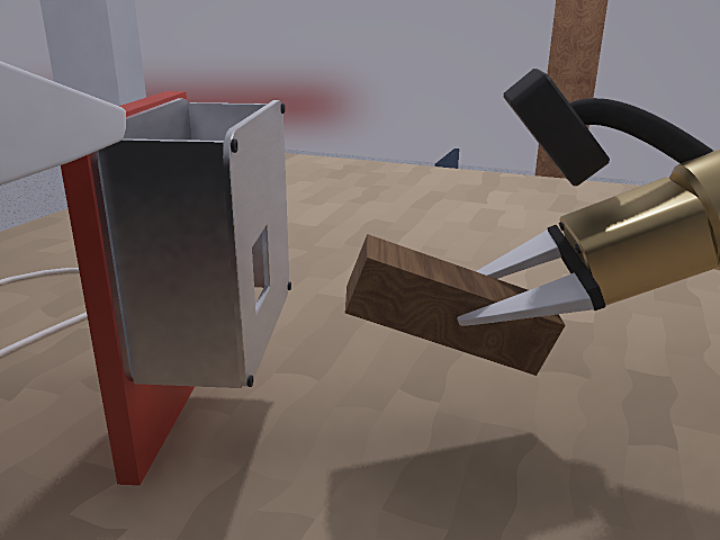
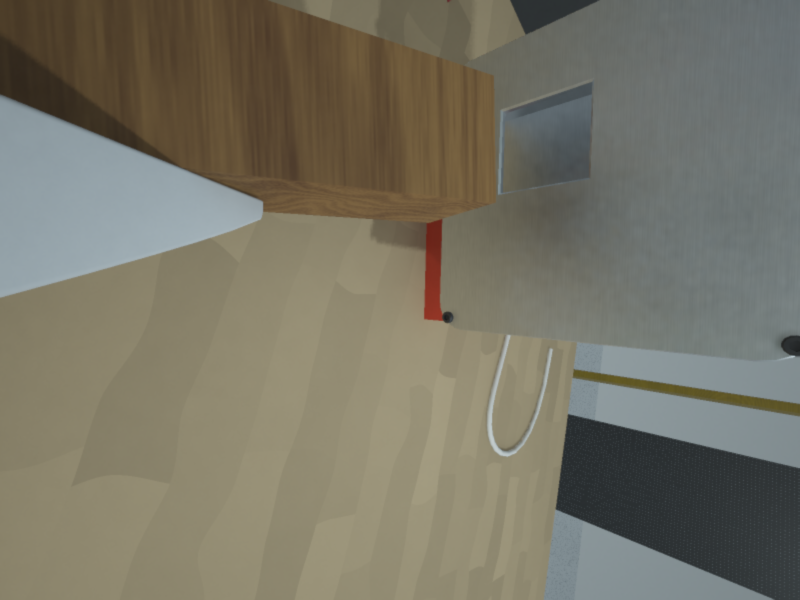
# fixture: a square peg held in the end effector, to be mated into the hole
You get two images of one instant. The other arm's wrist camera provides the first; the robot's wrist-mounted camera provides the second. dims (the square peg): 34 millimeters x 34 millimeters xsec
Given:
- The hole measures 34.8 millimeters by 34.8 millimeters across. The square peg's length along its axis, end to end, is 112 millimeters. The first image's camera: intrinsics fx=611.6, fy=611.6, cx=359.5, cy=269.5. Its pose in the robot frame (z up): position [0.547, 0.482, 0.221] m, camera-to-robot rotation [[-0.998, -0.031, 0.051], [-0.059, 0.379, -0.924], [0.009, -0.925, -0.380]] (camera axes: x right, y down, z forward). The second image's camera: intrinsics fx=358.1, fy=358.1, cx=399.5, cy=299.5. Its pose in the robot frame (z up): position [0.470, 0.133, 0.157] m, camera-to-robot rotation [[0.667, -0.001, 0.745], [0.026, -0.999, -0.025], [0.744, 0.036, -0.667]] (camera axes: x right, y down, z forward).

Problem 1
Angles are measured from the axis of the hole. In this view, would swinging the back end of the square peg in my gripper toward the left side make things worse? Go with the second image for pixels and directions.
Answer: Yes
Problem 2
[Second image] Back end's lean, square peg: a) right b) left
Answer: b
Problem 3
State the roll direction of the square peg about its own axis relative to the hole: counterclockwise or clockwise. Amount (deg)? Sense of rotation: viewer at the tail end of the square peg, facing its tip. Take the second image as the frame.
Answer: 1° counterclockwise
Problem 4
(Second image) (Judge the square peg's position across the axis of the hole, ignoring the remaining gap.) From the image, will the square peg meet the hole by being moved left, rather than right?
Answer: No
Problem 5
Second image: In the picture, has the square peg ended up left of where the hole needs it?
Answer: Yes
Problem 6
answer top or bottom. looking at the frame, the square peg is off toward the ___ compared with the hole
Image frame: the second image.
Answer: bottom
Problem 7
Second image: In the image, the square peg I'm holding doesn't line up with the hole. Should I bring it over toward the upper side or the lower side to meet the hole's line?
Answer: upper
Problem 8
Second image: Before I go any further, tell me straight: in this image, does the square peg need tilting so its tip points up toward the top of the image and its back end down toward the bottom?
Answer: No
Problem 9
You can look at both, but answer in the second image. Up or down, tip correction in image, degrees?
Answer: Down 3°
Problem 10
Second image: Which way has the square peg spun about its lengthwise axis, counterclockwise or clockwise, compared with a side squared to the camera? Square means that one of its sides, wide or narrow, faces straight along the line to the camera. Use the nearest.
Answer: Counterclockwise
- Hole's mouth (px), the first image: (261, 268)
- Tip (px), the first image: (356, 272)
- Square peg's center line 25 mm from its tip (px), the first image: (399, 286)
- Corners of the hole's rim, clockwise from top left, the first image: (266, 225), (269, 285), (256, 314), (252, 248)
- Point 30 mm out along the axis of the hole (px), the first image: (319, 270)
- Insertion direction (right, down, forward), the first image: [-1.00, -0.03, 0.05]
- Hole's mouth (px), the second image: (541, 141)
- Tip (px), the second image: (456, 159)
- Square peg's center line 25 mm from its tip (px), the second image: (385, 147)
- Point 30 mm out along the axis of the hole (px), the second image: (508, 112)
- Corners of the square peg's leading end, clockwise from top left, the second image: (426, 126), (494, 75), (496, 202), (428, 222)
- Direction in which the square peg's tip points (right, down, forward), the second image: [0.88, -0.05, 0.48]
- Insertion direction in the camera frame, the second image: [0.67, 0.00, 0.74]
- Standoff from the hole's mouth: 48 mm
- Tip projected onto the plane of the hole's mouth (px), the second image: (519, 192)
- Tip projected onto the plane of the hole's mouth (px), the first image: (269, 269)
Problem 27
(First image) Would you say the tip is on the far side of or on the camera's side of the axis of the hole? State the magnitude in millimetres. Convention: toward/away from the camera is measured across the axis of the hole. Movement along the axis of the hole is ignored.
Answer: 21 mm to the far side
